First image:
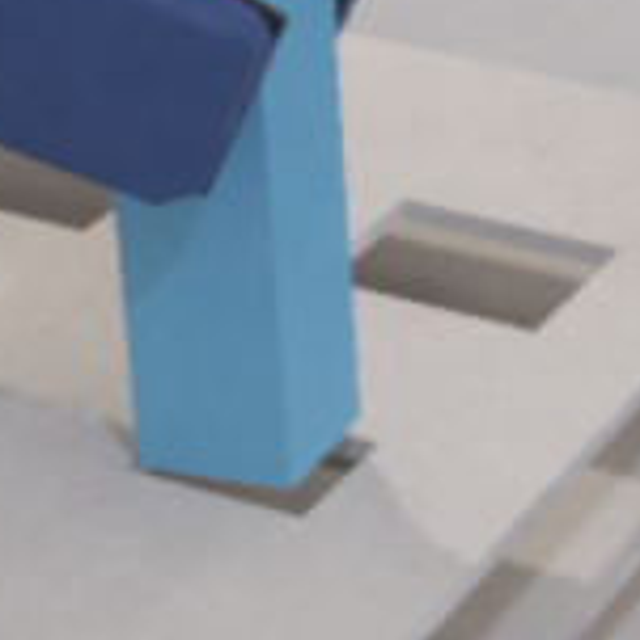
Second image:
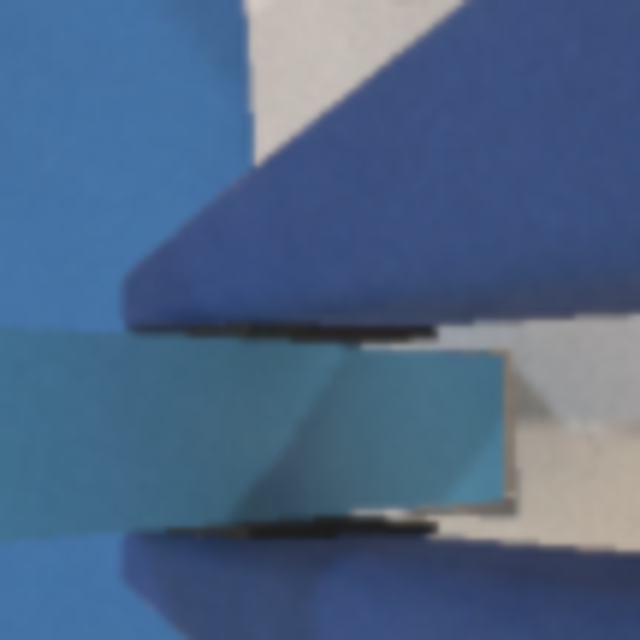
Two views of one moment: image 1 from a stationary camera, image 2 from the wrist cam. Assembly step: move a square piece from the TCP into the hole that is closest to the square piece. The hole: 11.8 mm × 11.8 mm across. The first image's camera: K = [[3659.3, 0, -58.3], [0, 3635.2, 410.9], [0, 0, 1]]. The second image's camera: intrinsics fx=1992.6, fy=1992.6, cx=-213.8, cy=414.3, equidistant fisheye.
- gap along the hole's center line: 1 mm
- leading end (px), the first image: (250, 441)
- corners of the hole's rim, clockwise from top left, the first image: (125, 467), (209, 396), (379, 442), (300, 516)
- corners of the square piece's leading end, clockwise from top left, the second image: (377, 357), (503, 354), (502, 500), (377, 497)
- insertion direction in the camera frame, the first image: [-0.03, 0.89, 0.45]
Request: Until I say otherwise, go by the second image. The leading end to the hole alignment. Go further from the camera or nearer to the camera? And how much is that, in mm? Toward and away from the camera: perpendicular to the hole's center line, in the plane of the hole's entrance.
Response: 0 mm
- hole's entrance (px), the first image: (253, 454)
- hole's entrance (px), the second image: (446, 432)
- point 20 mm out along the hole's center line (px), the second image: (277, 451)
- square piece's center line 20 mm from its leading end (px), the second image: (299, 429)
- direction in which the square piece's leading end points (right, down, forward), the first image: [0.11, 0.90, 0.43]
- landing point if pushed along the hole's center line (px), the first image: (248, 457)
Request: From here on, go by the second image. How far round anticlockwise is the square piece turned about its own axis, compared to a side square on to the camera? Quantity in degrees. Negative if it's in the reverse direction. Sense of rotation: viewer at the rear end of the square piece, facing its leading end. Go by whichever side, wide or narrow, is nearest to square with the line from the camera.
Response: -1
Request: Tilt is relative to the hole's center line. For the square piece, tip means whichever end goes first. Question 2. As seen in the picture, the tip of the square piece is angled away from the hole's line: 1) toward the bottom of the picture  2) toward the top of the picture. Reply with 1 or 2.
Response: 1
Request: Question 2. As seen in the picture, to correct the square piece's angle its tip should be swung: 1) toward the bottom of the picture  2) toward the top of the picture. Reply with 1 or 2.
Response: 2
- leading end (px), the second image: (439, 427)
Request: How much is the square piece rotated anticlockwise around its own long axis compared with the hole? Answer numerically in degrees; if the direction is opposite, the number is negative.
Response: 0
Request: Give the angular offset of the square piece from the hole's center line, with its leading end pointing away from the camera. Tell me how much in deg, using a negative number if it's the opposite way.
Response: 8
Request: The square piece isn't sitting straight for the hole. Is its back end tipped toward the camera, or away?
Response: Toward
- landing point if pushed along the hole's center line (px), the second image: (447, 426)
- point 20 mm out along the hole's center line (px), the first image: (276, 157)
